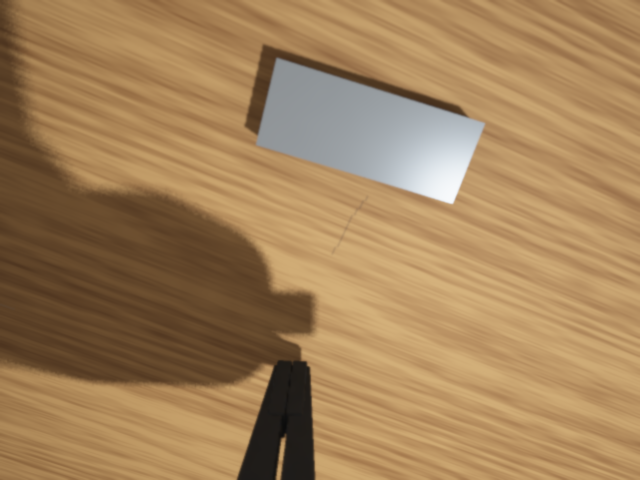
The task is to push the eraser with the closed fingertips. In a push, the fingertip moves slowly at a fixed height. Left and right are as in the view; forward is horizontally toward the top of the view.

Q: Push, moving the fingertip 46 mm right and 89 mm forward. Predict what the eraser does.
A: It slides, and turns counterclockwise by about 50° (seen from above).

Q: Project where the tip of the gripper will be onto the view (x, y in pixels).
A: (458, 93)

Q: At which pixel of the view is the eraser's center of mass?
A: (367, 131)

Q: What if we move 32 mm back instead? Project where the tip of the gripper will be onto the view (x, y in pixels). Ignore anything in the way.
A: (294, 445)

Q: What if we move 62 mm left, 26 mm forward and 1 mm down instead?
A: (102, 299)

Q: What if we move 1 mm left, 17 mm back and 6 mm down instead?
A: (293, 398)

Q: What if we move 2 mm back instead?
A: (292, 376)
